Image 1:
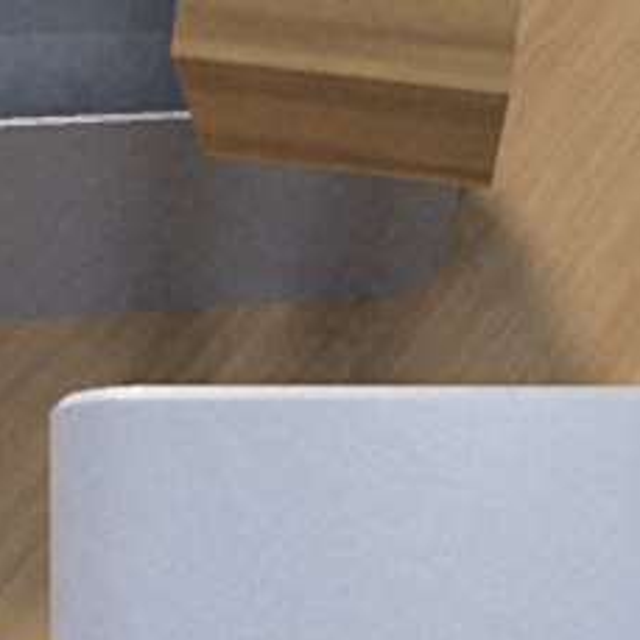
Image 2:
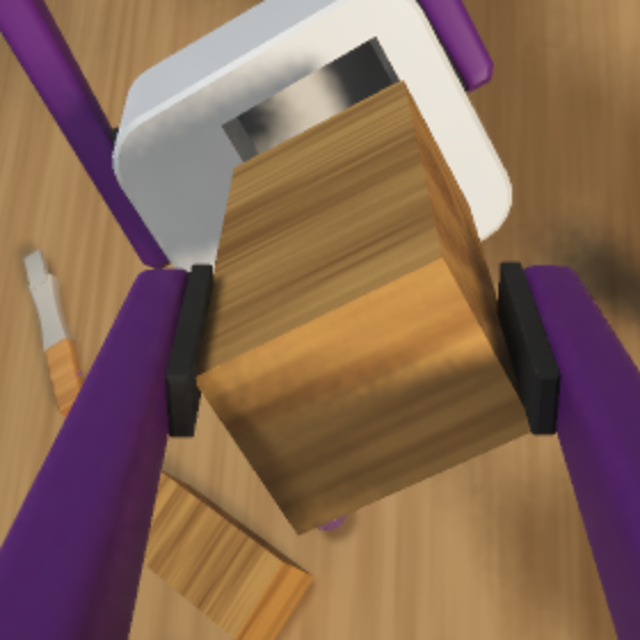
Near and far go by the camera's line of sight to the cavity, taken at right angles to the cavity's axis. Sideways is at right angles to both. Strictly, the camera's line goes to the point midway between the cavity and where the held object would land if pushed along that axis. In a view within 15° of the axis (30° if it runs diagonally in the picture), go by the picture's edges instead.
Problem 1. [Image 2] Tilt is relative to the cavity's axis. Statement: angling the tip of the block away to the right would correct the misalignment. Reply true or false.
false
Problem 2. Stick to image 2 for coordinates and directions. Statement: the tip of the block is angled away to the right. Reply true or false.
true
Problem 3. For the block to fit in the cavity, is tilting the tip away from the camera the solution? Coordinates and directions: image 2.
Yes
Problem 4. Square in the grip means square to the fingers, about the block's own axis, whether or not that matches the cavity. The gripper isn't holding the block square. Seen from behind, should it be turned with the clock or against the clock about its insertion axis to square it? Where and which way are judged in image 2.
It should be turned with the clock.
